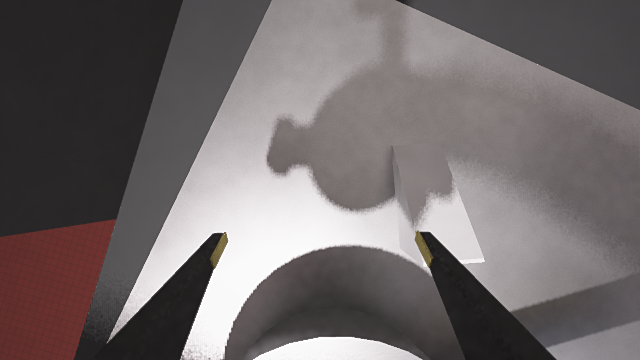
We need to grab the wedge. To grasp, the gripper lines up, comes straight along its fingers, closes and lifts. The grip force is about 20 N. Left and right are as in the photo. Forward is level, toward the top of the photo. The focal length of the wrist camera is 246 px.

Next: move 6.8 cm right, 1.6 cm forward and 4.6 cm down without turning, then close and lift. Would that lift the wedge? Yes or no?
Yes

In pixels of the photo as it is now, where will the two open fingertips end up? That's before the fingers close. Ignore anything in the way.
(361, 196) and (494, 195)

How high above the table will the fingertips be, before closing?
1.3 cm

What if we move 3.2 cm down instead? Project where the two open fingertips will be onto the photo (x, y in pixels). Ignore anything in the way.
(248, 225) and (394, 224)

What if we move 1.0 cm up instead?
(218, 241) and (424, 239)
